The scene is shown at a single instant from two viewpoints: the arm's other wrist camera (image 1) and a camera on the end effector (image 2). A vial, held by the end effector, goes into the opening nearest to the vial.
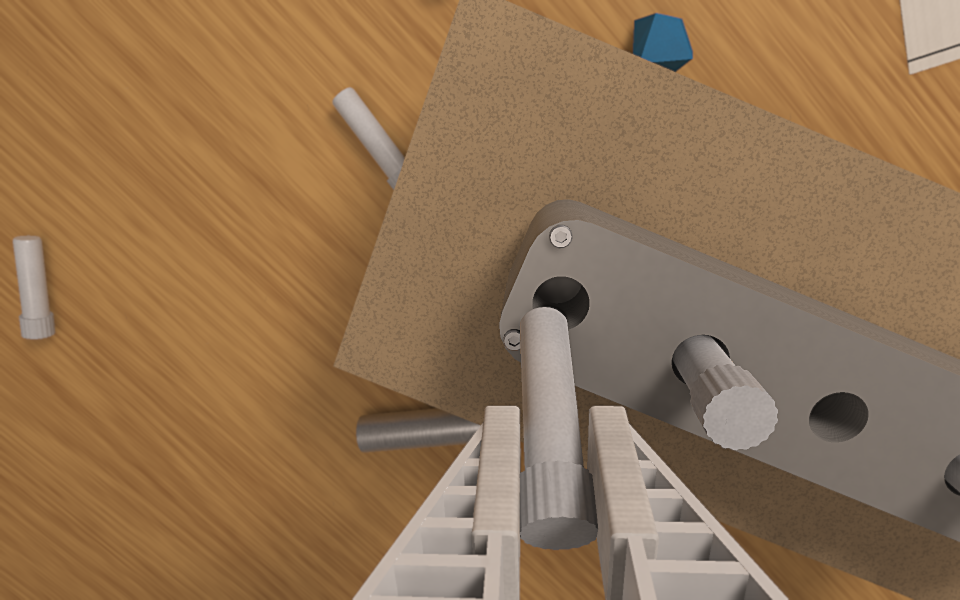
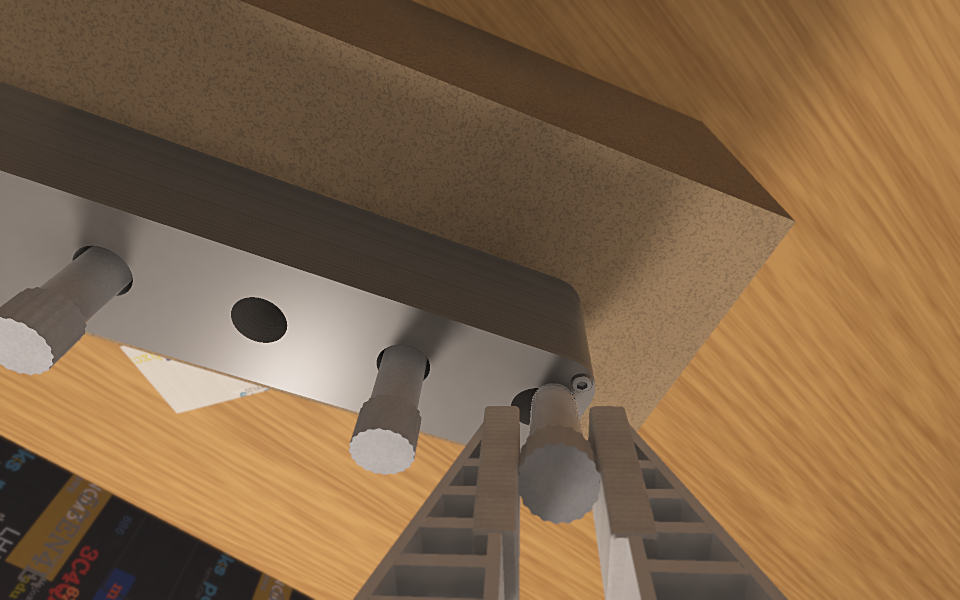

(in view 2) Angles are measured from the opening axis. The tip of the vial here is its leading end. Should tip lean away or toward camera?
toward
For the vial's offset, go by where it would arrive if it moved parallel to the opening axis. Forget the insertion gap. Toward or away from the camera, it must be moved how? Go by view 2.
Away from the camera
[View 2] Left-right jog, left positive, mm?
4.5 mm
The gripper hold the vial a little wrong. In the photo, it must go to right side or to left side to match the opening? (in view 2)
Left side
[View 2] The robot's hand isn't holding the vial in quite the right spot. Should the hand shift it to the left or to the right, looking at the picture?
It should shift it to the left.
